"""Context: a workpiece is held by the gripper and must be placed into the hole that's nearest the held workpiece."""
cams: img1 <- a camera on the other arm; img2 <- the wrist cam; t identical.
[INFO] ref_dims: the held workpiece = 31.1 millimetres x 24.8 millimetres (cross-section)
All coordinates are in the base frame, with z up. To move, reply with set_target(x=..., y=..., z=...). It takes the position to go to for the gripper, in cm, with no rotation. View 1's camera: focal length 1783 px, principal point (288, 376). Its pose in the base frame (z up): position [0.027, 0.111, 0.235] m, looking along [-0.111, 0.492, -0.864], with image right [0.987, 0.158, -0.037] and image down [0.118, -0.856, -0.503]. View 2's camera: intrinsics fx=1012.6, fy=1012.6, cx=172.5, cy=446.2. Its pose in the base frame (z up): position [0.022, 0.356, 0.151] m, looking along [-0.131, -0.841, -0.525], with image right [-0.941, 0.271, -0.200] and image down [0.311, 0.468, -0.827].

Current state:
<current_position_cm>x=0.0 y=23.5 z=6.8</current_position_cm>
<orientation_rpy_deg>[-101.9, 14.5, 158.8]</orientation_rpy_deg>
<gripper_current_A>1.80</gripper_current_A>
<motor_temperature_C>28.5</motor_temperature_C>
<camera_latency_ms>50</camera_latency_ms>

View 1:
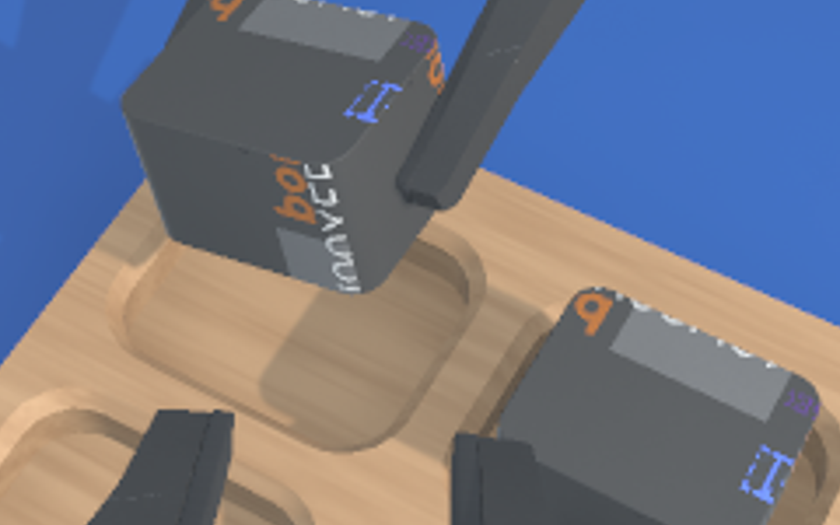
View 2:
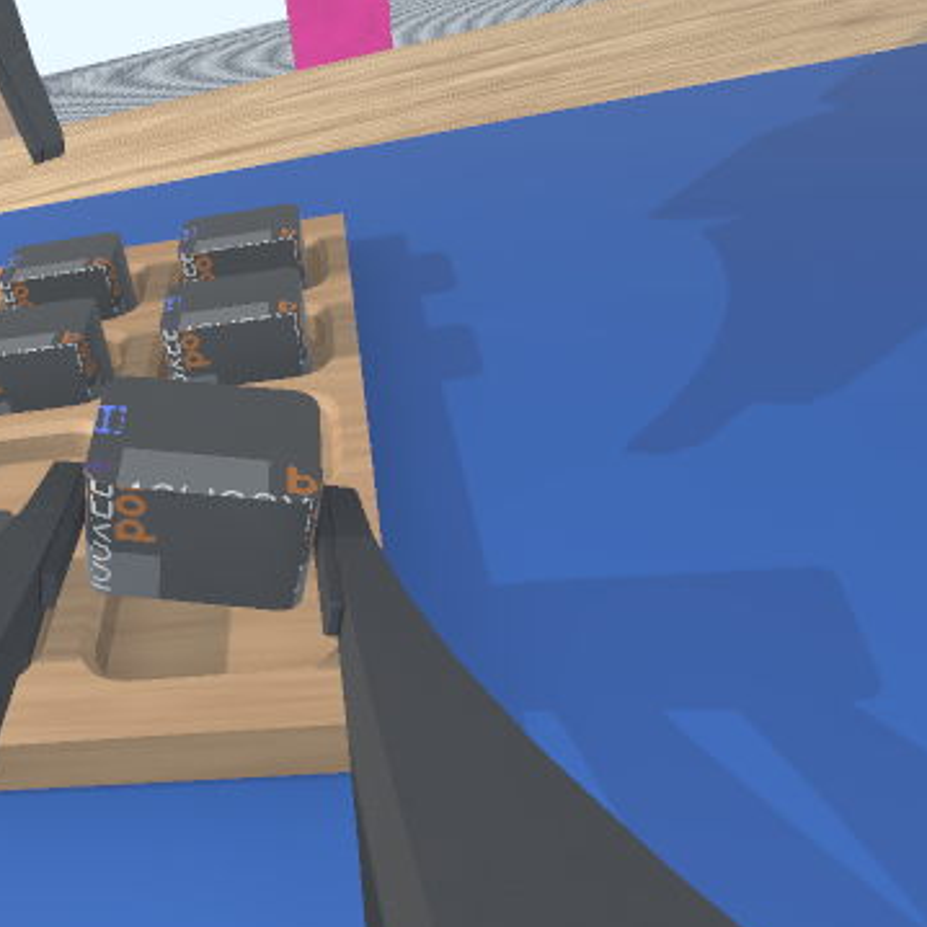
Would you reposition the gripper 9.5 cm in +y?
set_target(x=0.0, y=33.0, z=6.8)

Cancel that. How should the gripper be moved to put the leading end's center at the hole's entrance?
set_target(x=-0.2, y=23.0, z=5.4)
